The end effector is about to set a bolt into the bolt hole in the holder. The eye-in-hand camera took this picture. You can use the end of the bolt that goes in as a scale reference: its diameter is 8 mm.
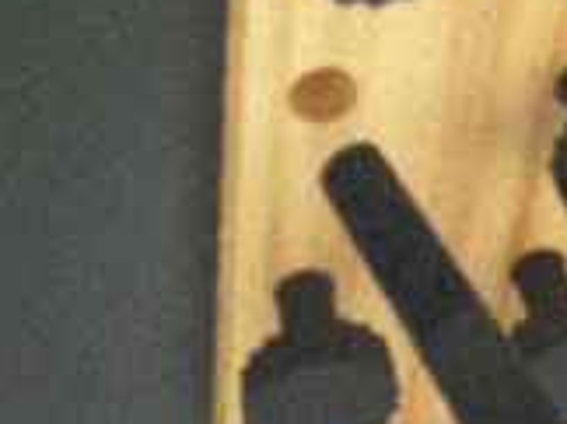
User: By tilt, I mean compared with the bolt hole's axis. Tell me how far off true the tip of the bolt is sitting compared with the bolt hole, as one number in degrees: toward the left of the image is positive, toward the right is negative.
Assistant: 16°
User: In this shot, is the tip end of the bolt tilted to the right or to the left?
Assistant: It's tilted to the left.
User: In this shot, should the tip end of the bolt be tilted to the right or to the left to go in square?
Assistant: It should be tilted to the right.
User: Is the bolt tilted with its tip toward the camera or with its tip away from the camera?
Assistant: It's tilted 6° with its tip toward the camera.
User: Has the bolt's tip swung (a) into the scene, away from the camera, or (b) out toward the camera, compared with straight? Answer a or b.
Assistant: b
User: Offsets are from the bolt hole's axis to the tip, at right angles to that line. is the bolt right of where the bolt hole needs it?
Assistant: yes
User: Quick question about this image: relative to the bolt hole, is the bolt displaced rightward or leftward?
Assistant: It's displaced rightward.
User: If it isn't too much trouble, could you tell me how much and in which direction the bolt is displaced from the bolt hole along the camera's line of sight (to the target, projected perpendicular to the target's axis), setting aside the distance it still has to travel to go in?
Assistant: 2.3 mm away from the camera
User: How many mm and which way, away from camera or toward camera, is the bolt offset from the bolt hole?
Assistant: 2.3 mm away from the camera.
